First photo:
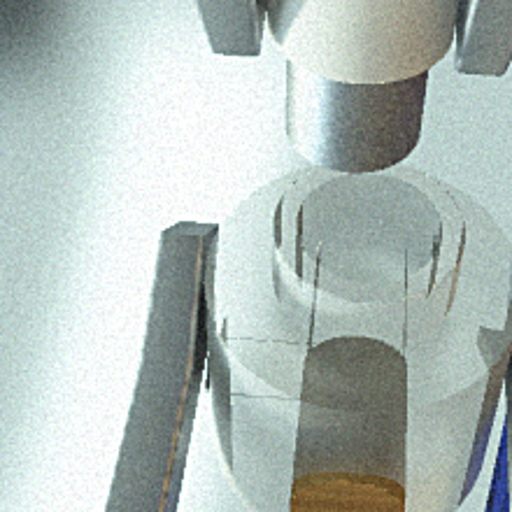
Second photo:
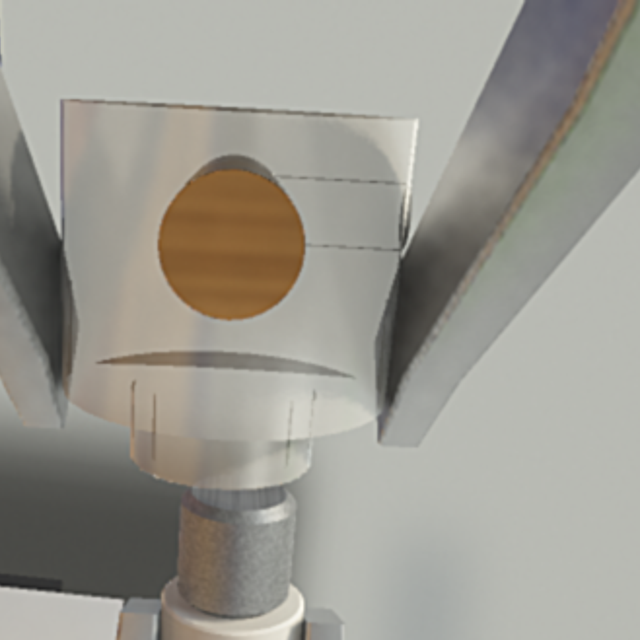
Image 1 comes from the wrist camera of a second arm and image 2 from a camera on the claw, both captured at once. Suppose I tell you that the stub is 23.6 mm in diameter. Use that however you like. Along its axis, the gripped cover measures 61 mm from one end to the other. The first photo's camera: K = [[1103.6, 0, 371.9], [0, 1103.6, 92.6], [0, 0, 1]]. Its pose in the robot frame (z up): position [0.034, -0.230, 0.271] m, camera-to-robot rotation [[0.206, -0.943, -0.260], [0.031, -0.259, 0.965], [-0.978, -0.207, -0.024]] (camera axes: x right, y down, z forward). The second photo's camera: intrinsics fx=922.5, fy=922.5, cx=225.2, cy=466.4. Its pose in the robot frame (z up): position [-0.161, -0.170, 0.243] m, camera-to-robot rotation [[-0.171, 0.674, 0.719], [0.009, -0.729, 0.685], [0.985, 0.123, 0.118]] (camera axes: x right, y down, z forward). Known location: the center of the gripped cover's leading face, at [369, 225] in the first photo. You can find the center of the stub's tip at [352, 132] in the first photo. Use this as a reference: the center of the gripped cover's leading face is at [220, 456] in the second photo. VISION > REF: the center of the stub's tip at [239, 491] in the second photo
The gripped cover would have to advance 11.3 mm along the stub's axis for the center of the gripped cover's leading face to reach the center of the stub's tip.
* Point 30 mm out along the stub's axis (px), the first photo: [343, 245]
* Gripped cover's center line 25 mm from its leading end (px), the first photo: [361, 313]
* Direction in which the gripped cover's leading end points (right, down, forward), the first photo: [0.07, -0.75, -0.66]
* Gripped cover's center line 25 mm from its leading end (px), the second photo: [227, 324]
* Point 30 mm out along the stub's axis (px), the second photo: [248, 346]
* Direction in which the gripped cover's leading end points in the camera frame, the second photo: [-0.05, 0.93, 0.35]
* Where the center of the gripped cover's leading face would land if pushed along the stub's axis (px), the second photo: [217, 512]
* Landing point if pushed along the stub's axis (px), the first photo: [374, 179]
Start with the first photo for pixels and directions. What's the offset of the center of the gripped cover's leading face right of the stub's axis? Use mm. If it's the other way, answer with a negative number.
4.4
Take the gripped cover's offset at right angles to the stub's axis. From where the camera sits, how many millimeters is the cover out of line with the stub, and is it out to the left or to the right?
4.4 mm, to the right
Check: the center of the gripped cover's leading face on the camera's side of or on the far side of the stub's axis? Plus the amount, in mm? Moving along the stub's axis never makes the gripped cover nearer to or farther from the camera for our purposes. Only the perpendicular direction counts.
11.0 mm to the camera's side
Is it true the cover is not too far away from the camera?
Yes
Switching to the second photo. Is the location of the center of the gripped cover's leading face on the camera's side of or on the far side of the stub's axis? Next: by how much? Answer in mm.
11.1 mm to the camera's side
